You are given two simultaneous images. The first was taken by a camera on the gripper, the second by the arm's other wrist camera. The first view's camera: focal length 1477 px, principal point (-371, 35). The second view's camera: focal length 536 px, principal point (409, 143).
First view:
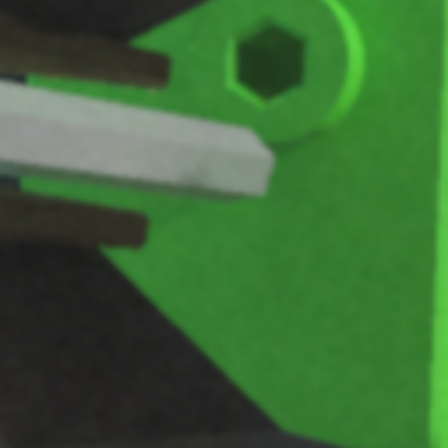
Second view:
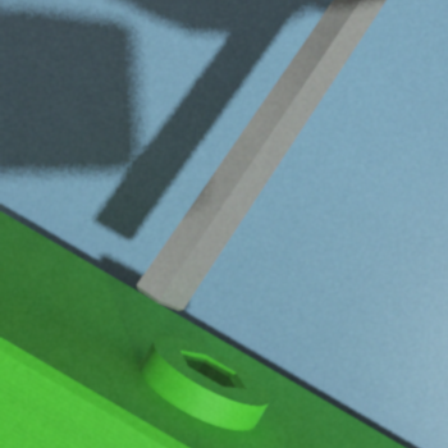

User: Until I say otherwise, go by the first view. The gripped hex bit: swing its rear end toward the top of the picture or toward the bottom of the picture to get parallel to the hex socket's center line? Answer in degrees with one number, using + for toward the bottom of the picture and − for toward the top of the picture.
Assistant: 0.2
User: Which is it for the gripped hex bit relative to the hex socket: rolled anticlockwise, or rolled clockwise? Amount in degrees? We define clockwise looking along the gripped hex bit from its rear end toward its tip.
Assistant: Clockwise, 15.0°
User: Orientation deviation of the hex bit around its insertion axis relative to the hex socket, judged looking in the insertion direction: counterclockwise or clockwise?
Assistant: clockwise
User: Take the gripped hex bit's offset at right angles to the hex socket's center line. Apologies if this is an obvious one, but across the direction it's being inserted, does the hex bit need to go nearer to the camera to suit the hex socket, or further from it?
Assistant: further
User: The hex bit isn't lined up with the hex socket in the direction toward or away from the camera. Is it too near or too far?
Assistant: Too near
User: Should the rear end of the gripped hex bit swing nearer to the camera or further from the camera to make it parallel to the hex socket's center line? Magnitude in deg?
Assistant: Nearer, 0.5°
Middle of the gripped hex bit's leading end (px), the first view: (240, 166)
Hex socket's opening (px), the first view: (267, 61)
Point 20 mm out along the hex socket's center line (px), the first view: (144, 31)
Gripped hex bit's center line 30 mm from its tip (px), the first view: (32, 133)
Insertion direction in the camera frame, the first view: [0.76, 0.13, 0.64]
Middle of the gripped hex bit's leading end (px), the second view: (159, 297)
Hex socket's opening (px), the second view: (213, 369)
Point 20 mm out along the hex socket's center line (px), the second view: (310, 212)
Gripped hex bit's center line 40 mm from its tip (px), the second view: (345, 21)
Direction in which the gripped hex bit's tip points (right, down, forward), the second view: [-0.49, 0.83, -0.25]
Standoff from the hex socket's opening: 4 mm
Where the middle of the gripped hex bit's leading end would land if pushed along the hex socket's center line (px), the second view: (140, 326)
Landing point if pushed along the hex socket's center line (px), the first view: (260, 169)
